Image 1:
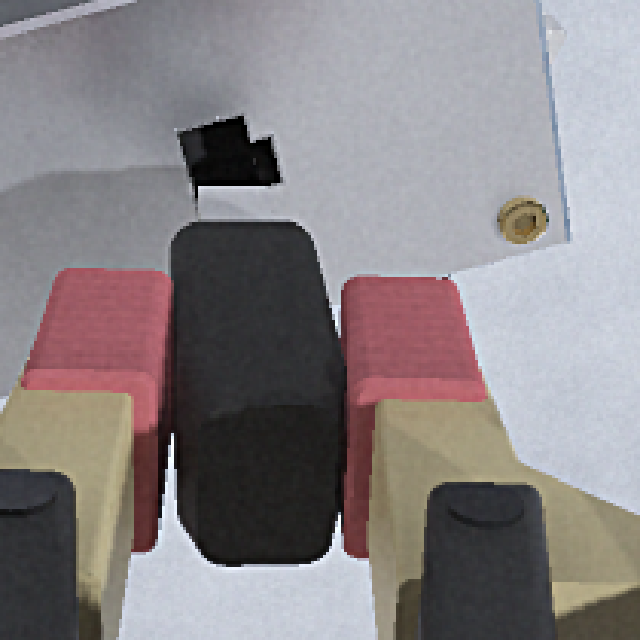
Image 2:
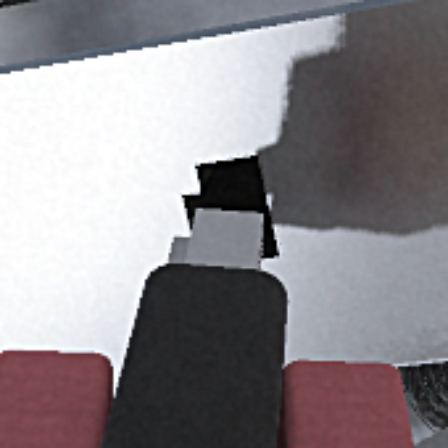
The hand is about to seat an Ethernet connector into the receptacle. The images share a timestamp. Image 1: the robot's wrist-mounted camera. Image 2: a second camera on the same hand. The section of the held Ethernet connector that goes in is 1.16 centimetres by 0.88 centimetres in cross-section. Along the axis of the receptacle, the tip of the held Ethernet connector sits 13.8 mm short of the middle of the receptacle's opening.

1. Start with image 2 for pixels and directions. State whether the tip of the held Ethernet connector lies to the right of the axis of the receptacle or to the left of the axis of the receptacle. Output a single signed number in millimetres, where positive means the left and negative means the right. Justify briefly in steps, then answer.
Leading end at (227, 260), receptacle at (237, 210)
Gap along the axis ≈ 13.8 mm
Pushed straight in, it lands at (246, 209)
Its miss has a component of 8.3 px to the right
Scale that way ≈ 9.1 px/mm
Offset = 8.3 / 9.1 = 0.9 mm
Answer: -0.9

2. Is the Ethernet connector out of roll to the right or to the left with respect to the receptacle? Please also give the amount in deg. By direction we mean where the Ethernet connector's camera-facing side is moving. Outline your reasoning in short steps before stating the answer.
Across its leading end, its midline runs from (184, 257) to (271, 263)
Matched to the receptacle, that would run from (185, 267) to (270, 253)
So it's rolled about 15° to the right
Answer: right, 15°

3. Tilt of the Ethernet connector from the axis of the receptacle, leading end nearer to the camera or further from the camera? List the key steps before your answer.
Leading end at (227, 260)
20 mm back along its center line: (208, 378)
If it were straight, that would be at (192, 354)
The difference has a component of 17.4 px further from the camera
At about 10.18 px/mm, that's 17.4 / 10.18 = 1.7 mm
Its back end leans asin(1.7 / 20) = 5° that way, so its leading end points nearer to the camera
Answer: nearer
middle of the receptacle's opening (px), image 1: (223, 174)
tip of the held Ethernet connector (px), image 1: (231, 241)
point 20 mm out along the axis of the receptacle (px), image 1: (250, 271)
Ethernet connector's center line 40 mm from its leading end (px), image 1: (261, 453)
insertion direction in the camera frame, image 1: [-0.15, -0.57, 0.81]
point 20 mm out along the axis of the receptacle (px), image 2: (207, 287)
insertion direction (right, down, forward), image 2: [0.18, -0.30, 0.94]
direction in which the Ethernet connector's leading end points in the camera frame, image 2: [0.11, -0.41, 0.90]
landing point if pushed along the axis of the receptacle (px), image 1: (214, 176)

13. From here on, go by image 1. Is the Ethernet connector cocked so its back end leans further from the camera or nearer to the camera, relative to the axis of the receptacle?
nearer

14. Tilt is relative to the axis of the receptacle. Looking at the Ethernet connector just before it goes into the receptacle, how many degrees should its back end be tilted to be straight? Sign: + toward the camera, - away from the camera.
-7°
